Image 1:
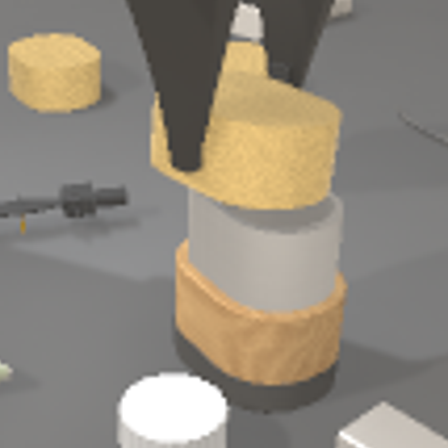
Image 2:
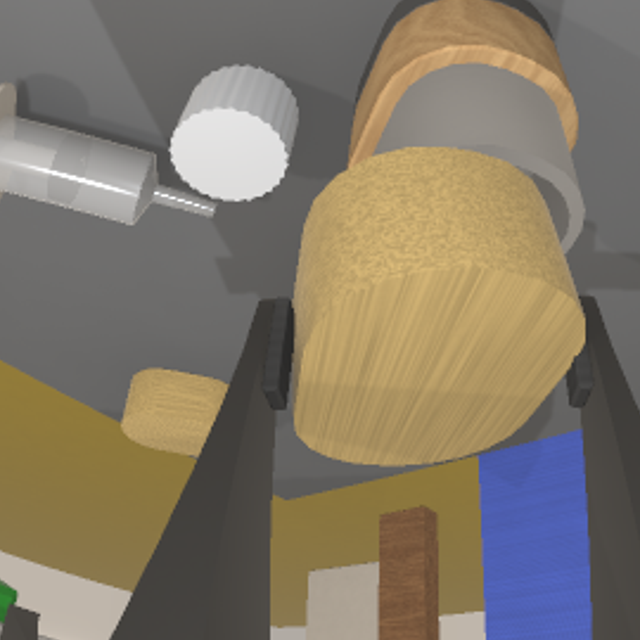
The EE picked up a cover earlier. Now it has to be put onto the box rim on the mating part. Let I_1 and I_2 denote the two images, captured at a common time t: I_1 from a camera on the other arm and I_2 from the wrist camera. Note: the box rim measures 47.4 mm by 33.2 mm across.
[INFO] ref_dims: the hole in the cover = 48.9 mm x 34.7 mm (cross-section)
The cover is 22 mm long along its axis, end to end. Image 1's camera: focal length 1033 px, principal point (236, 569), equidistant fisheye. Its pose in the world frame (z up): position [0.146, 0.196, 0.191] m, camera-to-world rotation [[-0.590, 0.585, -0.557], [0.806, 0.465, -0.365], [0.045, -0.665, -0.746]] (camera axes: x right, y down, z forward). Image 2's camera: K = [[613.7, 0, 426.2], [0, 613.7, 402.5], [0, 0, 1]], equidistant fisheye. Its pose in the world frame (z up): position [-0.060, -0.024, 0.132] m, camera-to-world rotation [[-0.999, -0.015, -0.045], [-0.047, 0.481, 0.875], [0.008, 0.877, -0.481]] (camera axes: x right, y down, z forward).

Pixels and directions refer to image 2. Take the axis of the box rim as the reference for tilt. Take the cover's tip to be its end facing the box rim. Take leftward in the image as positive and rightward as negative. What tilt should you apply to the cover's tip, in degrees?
-6°

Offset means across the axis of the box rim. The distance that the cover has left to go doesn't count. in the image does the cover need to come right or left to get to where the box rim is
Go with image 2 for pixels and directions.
right

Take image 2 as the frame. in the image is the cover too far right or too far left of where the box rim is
too far left
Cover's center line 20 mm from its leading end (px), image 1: (246, 103)
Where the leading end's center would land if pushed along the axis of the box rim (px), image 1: (236, 199)
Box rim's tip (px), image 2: (464, 252)
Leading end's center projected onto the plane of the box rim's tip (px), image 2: (413, 237)
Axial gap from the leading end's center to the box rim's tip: 0.0082 m
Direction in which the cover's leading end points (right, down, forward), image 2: [-0.12, -0.87, 0.48]
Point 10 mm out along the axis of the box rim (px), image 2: (466, 296)

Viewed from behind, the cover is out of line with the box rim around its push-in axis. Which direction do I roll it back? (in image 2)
Clockwise

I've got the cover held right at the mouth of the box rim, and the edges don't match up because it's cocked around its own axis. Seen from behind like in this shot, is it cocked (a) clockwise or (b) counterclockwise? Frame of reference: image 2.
b
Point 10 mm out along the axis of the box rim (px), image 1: (267, 160)
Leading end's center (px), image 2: (413, 273)
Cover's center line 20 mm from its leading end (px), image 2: (428, 379)
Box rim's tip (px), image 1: (265, 192)

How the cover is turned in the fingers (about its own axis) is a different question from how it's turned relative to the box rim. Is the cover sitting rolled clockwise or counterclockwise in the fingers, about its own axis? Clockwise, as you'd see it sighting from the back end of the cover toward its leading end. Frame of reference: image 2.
Clockwise
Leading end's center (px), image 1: (238, 173)

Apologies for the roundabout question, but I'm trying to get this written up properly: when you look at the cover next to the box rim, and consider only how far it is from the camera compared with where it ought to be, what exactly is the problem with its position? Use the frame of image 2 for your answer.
It's too close to the camera

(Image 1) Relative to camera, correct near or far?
Far

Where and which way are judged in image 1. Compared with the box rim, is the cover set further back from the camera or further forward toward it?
Further forward

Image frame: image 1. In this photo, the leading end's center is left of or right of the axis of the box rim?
Left
